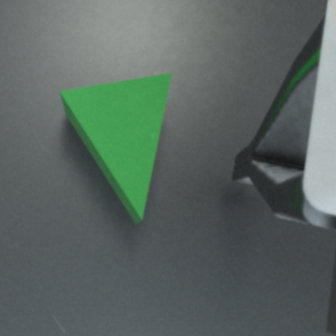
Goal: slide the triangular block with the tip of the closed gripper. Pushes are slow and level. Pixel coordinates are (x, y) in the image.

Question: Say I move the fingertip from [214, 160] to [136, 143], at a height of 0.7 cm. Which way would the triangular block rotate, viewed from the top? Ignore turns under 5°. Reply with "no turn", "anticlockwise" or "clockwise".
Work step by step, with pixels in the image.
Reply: In the image, it goes mostly left.
The center of mass is at [122, 135]. Projected to the push's height, it's at [121, 140].
The push's line passes through the center of mass.
Pushing left, through the center of mass, slides it with almost no turn.
Answer: no turn
